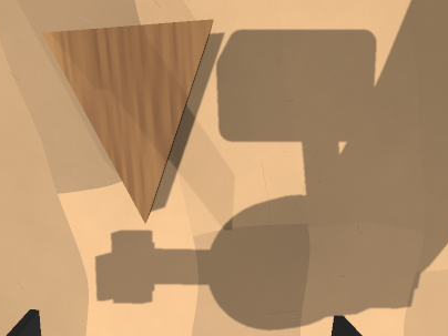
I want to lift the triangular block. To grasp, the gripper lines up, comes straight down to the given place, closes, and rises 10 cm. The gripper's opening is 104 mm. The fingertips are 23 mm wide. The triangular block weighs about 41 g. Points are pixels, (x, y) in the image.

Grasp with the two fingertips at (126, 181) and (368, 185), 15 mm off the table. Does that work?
No
